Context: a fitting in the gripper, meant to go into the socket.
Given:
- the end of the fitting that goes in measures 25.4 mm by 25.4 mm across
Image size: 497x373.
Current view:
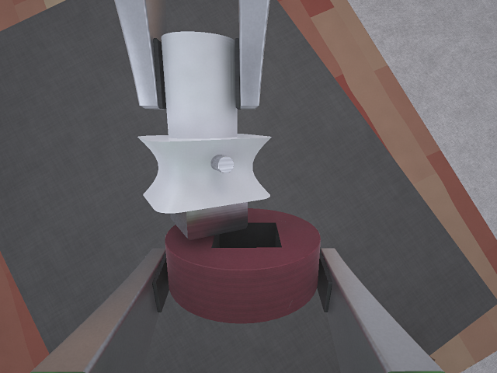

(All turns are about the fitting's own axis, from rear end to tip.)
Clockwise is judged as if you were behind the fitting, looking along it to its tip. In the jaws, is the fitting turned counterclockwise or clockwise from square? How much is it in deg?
Counterclockwise, 29°

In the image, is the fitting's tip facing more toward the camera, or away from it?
Away

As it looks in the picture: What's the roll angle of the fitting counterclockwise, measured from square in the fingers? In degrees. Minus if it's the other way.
+29

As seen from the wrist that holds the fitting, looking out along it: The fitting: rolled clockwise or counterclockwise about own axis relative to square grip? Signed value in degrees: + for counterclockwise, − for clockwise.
+29
